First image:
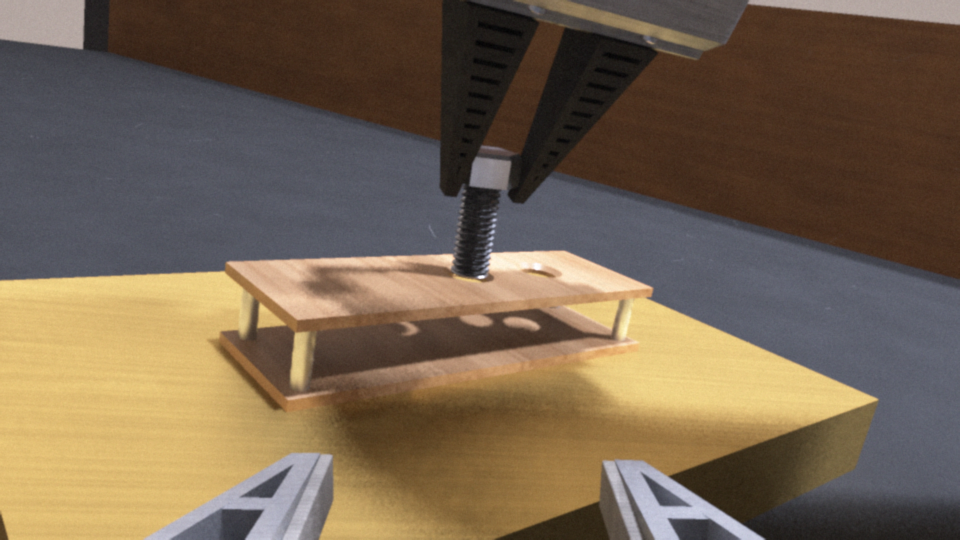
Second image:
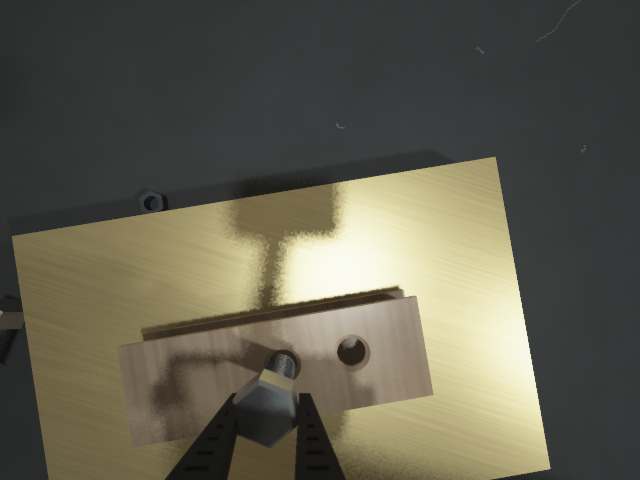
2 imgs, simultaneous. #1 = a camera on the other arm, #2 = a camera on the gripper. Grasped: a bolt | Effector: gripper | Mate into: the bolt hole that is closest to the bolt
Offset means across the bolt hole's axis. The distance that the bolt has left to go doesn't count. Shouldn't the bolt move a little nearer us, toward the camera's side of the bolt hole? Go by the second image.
Yes
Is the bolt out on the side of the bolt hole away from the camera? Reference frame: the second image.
Yes
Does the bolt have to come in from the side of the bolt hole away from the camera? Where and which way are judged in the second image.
Yes
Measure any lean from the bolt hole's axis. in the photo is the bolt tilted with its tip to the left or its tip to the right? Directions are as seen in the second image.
right
